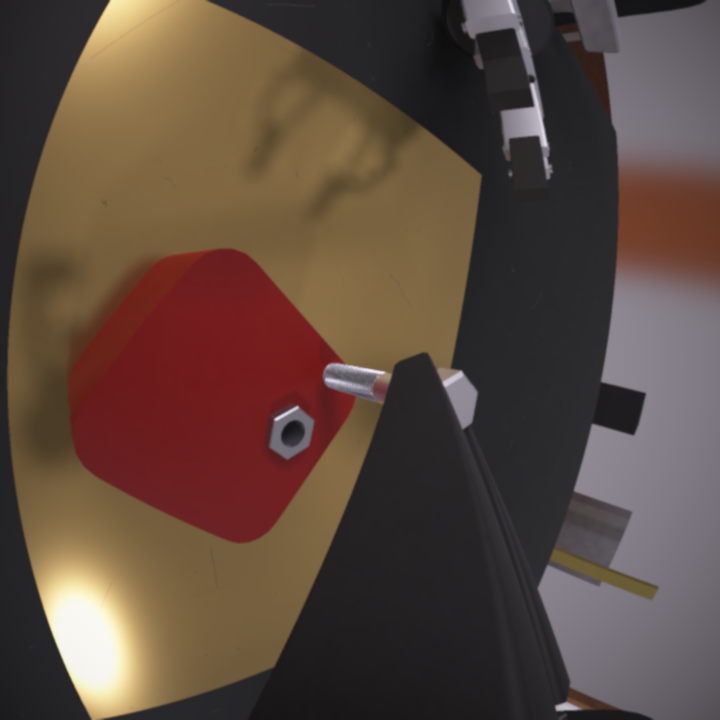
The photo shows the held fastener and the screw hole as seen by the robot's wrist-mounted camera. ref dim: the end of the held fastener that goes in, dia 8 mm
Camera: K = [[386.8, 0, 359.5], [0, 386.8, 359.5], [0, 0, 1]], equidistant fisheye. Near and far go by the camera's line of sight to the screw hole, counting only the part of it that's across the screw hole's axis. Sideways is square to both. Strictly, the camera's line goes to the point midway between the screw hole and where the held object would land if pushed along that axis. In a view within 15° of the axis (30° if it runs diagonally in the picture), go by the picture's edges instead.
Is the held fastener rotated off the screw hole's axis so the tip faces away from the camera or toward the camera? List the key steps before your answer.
If it were straight, the held fastener would be seen about 42° from end-on
It's seen about 30° from end-on
Its back end leans 42 - 30 = 12° toward the camera, so its tip points away from the camera
Answer: away
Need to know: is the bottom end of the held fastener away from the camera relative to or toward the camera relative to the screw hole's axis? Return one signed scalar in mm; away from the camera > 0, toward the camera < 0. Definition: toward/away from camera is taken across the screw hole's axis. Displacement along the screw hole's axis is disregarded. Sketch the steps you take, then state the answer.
Tip at (333, 375), screw hole at (293, 433)
Gap along the axis ≈ 0.9 mm
Pushed straight in, it lands at (331, 374)
Its miss has a component of 10.0 px away from the camera
Scale that way ≈ 2.5 px/mm
Offset = 10.0 / 2.5 = 4.0 mm
Answer: 4.0
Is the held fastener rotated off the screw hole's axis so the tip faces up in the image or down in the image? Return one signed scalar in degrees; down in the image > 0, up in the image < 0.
1
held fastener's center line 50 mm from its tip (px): (455, 405)
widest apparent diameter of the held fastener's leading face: 25 px
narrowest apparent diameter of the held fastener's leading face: 21 px
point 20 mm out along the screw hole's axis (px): (336, 459)
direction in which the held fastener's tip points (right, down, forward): [-0.55, -0.09, 0.83]
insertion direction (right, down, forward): [-0.68, -0.20, 0.70]
